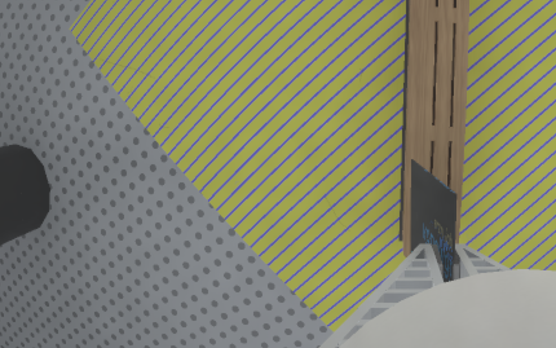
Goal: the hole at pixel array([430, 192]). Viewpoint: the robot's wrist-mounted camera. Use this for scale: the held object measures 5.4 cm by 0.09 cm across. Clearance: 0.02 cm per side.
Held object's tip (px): (411,211)
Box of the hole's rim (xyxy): [427, 143, 433, 240]
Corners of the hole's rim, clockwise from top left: (431,143), (433,143), (429,240), (427,240)
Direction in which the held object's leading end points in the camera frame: [-0.14, -0.22, 0.97]

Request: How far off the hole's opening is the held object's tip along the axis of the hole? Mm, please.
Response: Can't tell exactly when looking along the axis: roughly 0 to 13 mm. A side view would settle it.
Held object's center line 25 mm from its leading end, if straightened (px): (413,224)
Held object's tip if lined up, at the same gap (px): (431,195)
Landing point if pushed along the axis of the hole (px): (411,207)

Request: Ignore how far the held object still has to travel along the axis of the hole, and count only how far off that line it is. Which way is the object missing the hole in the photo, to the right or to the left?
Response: It's missing it to the left.

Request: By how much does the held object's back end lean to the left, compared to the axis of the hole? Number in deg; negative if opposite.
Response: -8

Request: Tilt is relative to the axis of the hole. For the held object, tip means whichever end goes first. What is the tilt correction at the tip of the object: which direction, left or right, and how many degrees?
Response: Right, 8°

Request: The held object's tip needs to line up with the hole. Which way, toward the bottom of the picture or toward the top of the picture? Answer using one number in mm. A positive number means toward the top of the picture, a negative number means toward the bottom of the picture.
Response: 8.1

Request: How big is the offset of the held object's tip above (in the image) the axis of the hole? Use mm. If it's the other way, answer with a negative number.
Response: -8.1

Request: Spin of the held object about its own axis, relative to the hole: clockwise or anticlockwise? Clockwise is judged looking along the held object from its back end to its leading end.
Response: Anticlockwise
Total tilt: 8°
